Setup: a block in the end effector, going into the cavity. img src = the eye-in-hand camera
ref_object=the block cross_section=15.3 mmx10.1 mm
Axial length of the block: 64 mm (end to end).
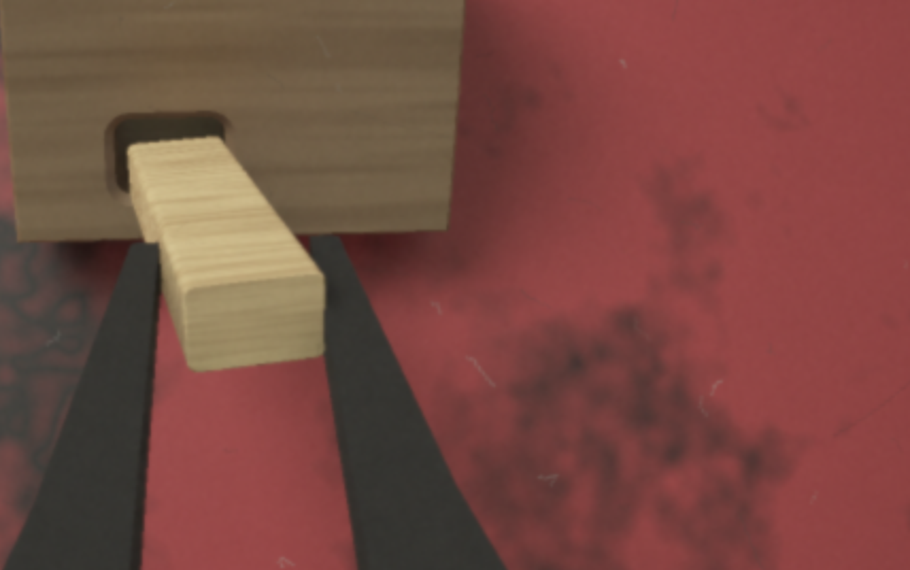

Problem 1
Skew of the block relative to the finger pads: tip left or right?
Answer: Left
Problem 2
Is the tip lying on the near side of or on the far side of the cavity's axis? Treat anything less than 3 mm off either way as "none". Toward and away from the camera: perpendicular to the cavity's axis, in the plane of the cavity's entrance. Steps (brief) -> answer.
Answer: Tip at (176, 170), cavity at (170, 159)
Gap along the axis ≈ 7.9 mm
Pushed straight in, it lands at (176, 153)
Its miss has a component of 5.5 px to the near side
Scale that way ≈ 5.61 px/mm
Offset = 5.5 / 5.61 = 1.0 mm
Answer: none
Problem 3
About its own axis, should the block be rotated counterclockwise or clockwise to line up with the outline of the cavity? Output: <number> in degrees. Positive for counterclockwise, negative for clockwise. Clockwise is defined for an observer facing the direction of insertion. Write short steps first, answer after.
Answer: Across its tip, its midline runs from (129, 175) to (223, 166)
Matched to the cavity, that would run from (129, 173) to (223, 167)
So it's rolled about 2° counterclockwise
Answer: -2
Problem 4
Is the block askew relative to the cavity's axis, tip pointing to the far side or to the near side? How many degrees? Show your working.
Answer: Tip at (176, 170)
50 mm back along its center line: (232, 277)
If it were straight, that would be at (180, 321)
The difference has a component of 40.2 px to the near side
At about 7.5 px/mm, that's 40.2 / 7.5 = 5.4 mm
Its tail end leans asin(5.4 / 50) = 6° that way, so its tip points to the far side
Answer: Far side, 6 deg
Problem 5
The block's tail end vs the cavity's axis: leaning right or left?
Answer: Right
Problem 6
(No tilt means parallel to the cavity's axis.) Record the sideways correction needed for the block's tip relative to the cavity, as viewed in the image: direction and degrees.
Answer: Right, 7°
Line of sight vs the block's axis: 16 deg
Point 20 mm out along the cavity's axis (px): (170, 205)
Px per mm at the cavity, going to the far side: 5.6
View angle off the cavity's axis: 20 deg
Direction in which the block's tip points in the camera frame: [-0.22, -0.33, 0.92]
